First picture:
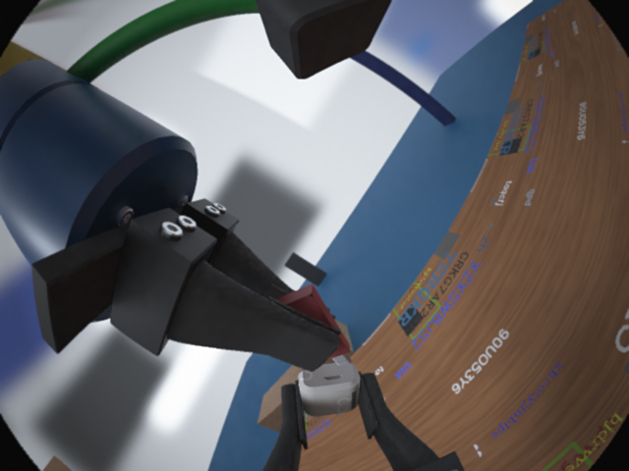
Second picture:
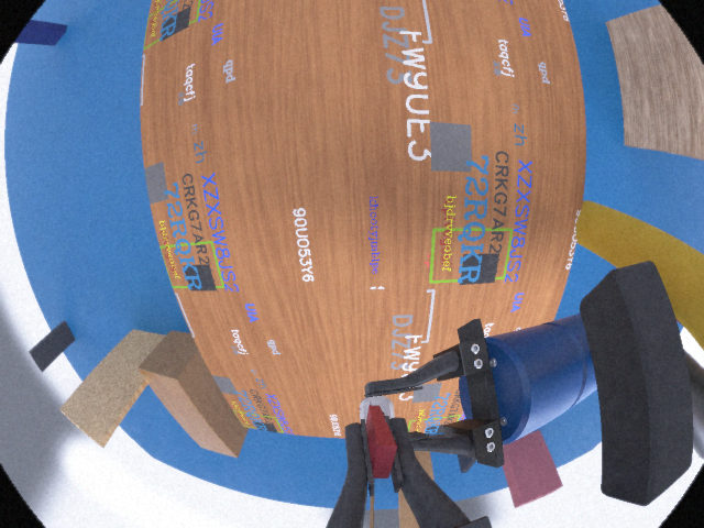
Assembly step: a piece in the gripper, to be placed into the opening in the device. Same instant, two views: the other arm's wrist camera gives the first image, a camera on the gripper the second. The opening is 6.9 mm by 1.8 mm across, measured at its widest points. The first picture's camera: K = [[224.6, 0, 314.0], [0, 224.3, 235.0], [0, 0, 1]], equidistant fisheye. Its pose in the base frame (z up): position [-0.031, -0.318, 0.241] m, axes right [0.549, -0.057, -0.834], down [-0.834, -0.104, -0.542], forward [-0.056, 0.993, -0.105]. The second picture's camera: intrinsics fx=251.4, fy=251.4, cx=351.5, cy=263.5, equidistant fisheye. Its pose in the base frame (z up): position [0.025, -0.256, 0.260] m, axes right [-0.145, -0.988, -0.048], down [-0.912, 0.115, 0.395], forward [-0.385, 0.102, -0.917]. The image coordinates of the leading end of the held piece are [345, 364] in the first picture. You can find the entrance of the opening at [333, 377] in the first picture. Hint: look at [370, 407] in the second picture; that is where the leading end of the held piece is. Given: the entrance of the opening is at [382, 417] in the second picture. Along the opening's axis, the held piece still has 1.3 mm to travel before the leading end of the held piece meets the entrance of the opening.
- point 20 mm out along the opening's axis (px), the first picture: [331, 338]
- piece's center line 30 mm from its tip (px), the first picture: [305, 315]
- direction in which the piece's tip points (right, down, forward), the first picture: [0.50, 0.82, 0.27]
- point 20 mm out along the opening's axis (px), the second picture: [386, 423]
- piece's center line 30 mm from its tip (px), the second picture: [380, 447]
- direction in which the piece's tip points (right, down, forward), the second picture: [-0.05, 0.05, 1.00]
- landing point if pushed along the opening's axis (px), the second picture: [370, 407]
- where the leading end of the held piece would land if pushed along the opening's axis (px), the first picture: [345, 366]
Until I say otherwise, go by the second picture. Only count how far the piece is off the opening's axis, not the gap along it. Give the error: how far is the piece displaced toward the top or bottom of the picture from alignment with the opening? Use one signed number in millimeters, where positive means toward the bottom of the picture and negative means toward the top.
-5.3 mm
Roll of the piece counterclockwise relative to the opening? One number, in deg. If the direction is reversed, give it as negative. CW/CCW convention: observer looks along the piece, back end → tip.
-12
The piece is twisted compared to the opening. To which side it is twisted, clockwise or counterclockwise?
Clockwise
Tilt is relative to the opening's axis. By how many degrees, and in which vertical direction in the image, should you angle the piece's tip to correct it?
26° down
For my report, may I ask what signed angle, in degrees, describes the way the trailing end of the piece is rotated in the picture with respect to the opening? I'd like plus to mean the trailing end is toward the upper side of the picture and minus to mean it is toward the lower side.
-26°
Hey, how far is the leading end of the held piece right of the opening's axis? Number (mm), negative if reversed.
-5.6
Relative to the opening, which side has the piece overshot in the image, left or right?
Left
